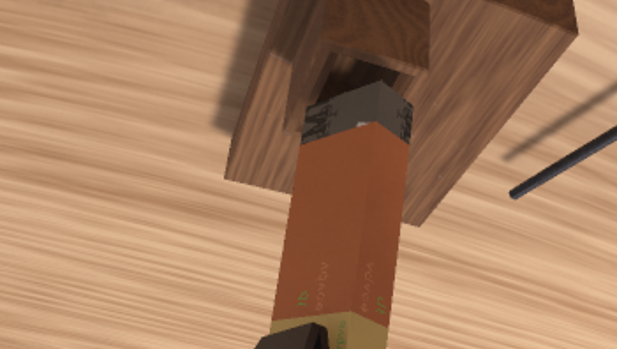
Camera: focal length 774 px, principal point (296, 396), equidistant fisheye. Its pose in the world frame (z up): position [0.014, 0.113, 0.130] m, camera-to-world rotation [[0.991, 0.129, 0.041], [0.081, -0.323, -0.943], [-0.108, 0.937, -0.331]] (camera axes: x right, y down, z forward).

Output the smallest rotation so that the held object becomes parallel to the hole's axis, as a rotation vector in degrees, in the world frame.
[-10, 1, 0]
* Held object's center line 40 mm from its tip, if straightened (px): (341, 301)
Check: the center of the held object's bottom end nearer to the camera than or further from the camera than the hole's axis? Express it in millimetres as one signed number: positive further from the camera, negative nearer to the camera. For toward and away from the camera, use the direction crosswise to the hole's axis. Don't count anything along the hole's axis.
-4.0
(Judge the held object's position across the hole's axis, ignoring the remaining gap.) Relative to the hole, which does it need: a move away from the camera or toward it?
away
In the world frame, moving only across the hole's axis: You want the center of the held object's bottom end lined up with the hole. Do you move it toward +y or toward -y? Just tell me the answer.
-y
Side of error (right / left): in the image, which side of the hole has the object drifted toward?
Right
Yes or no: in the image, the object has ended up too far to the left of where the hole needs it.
No
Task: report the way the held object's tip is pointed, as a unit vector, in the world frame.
[0.02, 0.17, -0.99]
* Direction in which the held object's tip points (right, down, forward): [0.14, -0.98, 0.17]
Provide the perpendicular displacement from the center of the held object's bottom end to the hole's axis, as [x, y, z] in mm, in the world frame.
[-1.1, -4.1, 0.0]
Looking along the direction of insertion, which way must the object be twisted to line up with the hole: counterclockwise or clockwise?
counterclockwise
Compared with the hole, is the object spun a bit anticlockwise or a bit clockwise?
clockwise
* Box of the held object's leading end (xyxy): [306, 78, 413, 127]
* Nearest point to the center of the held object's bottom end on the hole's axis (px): (350, 117)
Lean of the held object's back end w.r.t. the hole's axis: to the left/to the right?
Left
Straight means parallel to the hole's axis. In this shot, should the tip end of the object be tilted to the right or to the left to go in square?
It should be tilted to the left.
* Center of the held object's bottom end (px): (359, 104)
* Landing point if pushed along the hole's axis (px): (360, 91)
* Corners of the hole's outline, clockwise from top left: (337, 61), (400, 79), (363, 142), (306, 127)
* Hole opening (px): (351, 104)
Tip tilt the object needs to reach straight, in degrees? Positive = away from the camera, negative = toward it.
+10°
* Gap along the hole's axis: 3.3 mm
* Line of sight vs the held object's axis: 58°
